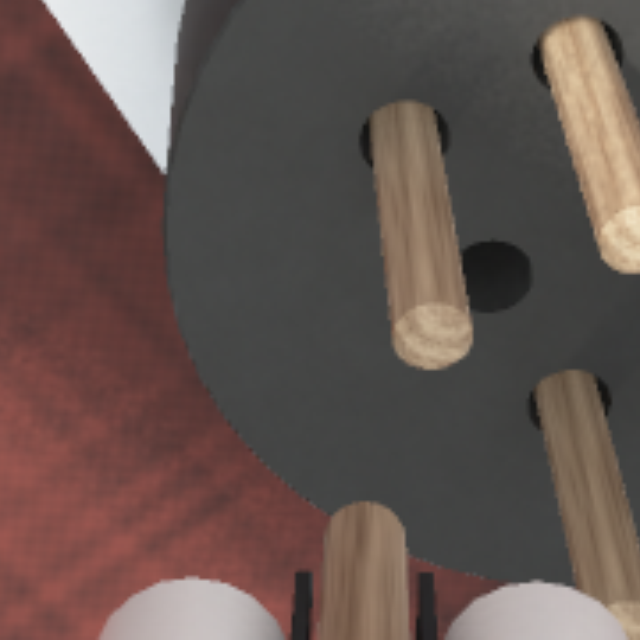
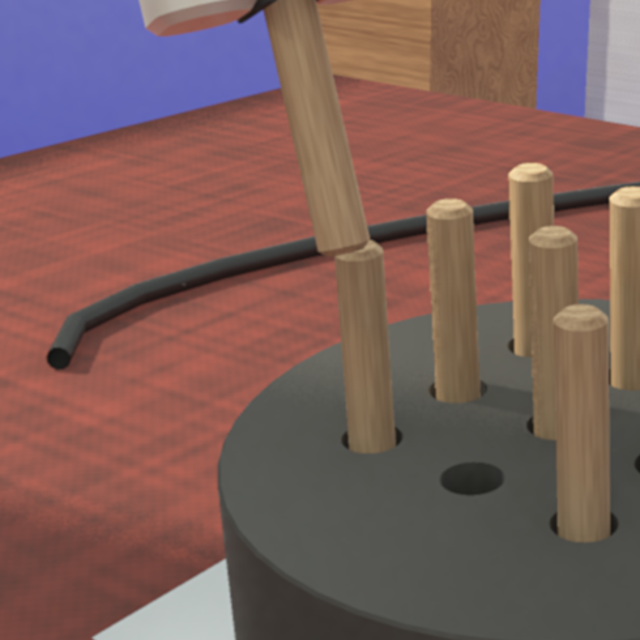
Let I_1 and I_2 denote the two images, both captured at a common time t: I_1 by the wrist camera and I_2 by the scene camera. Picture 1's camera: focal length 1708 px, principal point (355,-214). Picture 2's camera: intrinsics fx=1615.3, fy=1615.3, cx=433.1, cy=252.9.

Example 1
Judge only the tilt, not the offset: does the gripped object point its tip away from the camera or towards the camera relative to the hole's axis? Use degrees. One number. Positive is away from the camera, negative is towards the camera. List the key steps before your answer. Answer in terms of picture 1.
Tip at (364,536)
10 mm back along its center line: (364,598)
If it were straight, that would be at (372,636)
The difference has a component of 32.5 px towards the camera
At about 9.64 px/mm, that's 32.5 / 9.64 = 3.4 mm
Its rear end leans asin(3.4 / 10) = 20° that way, so its tip points away from the camera
Answer: +20
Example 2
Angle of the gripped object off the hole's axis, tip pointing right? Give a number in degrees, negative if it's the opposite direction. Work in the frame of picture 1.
+1
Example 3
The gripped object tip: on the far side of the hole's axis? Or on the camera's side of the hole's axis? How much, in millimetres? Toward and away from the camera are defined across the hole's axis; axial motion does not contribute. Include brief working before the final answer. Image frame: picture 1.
Picture 1: tip at (364,536), hole at (490,277)
Picture 2: tip at (345,252), hole at (472,478)
Let g be the gap along the axis, d the offset away from picture 1's camera, and s the offset to the right in picture 1
s ≈ -14.7 mm
In picture 1 it looks 18.4 mm out along the axis: 0.62 g + 0.78 d + 0.05 s = 18.4
In picture 2 it looks 29.4 mm out along the axis: 0.86 g - 0.45 d + 0.23 s = 29.4
Solving: g = 36.0 mm, d = -4.1 mm
Answer: 4.1 mm to the camera's side
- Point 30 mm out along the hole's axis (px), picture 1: (533,494)
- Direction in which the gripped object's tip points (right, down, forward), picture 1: [0.01, -0.04, 1.00]
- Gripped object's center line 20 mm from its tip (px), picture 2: (311,99)
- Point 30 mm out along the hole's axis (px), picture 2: (463,279)
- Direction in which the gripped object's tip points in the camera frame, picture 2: [0.22, 0.97, 0.09]
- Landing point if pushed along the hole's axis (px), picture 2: (363,495)
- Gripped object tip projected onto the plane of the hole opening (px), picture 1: (344,265)
